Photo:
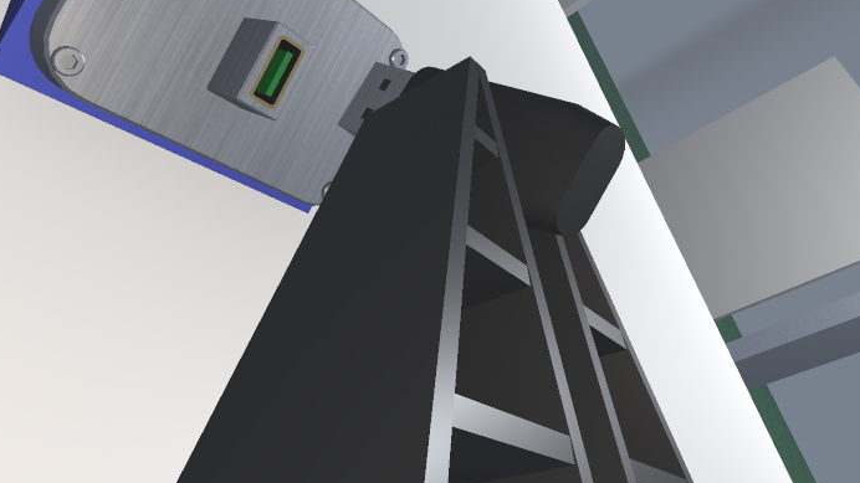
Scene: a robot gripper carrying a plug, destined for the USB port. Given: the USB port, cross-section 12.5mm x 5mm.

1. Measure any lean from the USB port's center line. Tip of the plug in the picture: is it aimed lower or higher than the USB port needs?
higher

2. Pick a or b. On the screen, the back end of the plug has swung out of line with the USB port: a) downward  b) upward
a

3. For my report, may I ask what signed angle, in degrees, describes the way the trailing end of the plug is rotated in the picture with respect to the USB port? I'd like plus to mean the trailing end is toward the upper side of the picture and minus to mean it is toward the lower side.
-3°

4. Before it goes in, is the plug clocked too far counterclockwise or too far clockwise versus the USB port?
clockwise

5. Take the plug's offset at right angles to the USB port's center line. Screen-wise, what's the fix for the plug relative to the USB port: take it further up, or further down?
Take it further up on the screen.
